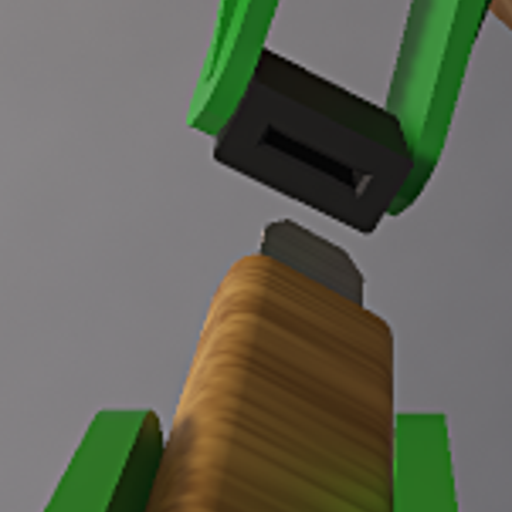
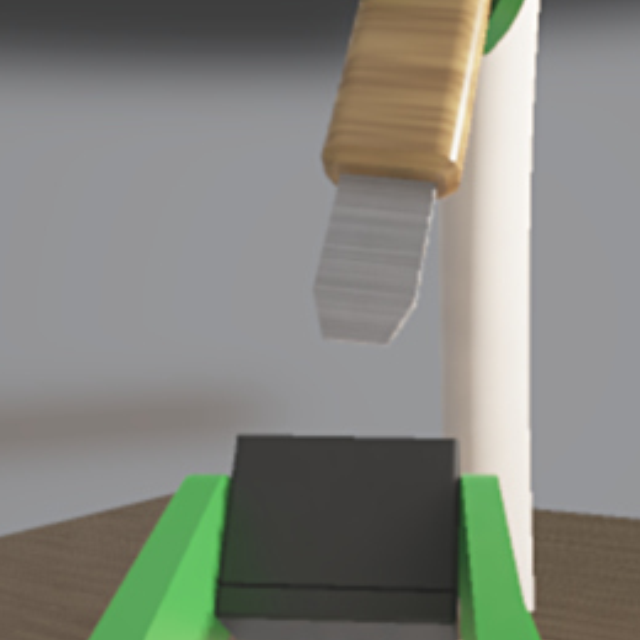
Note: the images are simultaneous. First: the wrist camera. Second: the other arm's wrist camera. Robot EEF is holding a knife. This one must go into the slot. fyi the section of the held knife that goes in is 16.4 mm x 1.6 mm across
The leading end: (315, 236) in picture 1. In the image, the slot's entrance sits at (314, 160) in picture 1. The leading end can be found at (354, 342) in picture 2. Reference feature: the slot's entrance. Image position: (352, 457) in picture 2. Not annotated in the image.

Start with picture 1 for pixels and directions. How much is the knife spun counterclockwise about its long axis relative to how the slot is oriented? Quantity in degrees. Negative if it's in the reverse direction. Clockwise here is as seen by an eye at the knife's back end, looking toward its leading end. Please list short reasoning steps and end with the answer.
Across its leading end, its midline runs from (286, 220) to (344, 252)
Matched to the slot, that would run from (286, 221) to (344, 252)
So it's rolled about 1° clockwise
So: -1
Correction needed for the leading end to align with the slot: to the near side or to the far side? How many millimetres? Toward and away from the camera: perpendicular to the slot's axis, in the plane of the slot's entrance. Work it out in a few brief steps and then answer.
Picture 1: leading end at (315, 236), slot at (314, 160)
Picture 2: leading end at (354, 342), slot at (352, 457)
Let g be the gap along the axis, d the offset away from picture 1's camera, and s the offset to the right in picture 1
s ≈ -1.3 mm
In picture 1 it looks 11.5 mm out along the axis: 0.35 g + 0.94 d + 0.01 s = 11.5
In picture 2 it looks 17.5 mm out along the axis: 0.93 g - 0.32 d + 0.17 s = 17.5
Solving: g = 20.6 mm, d = 4.6 mm
So: near side, 4.6 mm
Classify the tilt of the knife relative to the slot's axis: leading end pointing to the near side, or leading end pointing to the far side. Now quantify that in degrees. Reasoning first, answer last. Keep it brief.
Leading end at (315, 236)
50 mm back along its center line: (294, 381)
If it were straight, that would be at (336, 404)
The difference has a component of 26.8 px to the near side
At about 7.34 px/mm, that's 26.8 / 7.34 = 3.7 mm
Its back end leans asin(3.7 / 50) = 4° that way, so its leading end points to the far side
So: far side, 4 degrees
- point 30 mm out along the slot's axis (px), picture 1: (324, 232)
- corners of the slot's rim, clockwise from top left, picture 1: (271, 129), (365, 177), (356, 191), (262, 144)
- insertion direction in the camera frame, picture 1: [-0.08, -0.39, 0.92]
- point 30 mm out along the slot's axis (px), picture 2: (366, 275)
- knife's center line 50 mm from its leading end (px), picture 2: (406, 96)
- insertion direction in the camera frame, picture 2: [-0.03, 0.87, -0.49]
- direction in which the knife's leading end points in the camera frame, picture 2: [-0.15, 0.87, -0.48]
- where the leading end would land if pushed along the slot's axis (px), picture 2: (344, 468)
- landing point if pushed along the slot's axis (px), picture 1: (309, 187)
